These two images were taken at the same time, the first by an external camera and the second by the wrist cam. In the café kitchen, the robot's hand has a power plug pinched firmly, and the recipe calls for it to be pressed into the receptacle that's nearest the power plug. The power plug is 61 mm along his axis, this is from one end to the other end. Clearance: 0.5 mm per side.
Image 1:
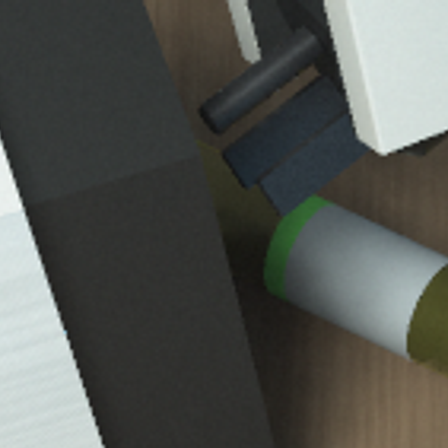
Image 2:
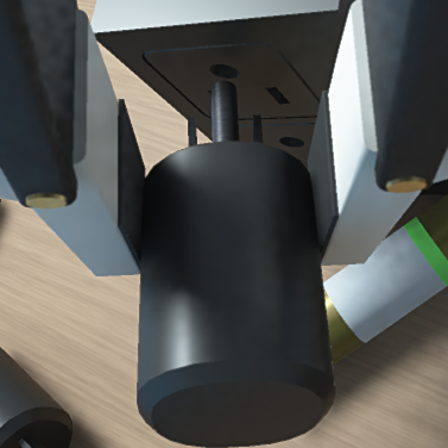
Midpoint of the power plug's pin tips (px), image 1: [230, 156]
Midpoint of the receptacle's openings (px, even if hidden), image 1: [191, 165]
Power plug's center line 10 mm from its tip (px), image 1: [288, 111]
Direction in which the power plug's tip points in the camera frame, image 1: [-0.77, 0.63, -0.12]
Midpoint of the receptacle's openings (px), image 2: [237, 85]
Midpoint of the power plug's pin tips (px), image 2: [224, 107]
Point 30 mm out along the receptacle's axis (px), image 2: [210, 232]
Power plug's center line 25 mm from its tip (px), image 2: [228, 215]
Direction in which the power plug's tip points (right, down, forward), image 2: [-0.06, -0.79, 0.61]
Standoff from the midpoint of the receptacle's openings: 5.2 mm
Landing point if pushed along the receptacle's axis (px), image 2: [228, 83]
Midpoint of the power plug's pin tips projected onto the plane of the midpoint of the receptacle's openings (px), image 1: [192, 168]
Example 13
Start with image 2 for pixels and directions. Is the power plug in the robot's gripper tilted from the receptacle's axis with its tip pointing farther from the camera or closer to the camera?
Farther
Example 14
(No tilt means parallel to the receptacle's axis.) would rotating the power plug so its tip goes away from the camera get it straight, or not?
no
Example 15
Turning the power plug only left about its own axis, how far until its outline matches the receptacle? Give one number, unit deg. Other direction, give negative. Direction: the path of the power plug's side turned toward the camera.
25
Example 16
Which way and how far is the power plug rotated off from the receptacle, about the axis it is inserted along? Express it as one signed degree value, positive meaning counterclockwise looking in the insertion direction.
-25°
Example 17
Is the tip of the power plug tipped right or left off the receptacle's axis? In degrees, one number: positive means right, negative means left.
-10
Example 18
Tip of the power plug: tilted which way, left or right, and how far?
10° to the left
